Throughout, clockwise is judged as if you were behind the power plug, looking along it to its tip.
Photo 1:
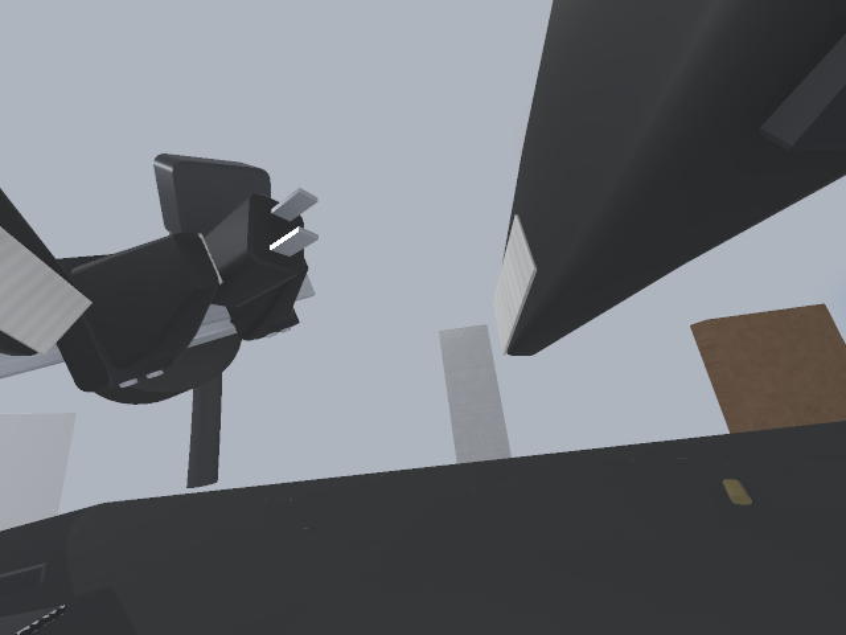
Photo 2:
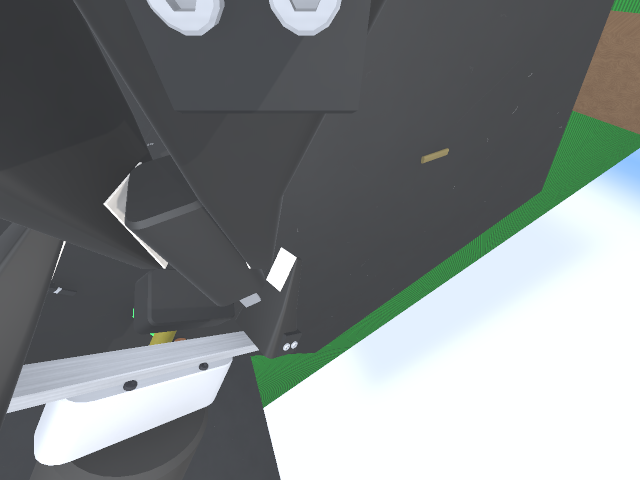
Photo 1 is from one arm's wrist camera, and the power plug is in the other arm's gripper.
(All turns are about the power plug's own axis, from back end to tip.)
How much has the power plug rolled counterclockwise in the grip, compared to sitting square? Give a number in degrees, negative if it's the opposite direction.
25
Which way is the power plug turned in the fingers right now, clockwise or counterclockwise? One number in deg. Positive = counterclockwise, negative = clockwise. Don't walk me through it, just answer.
25
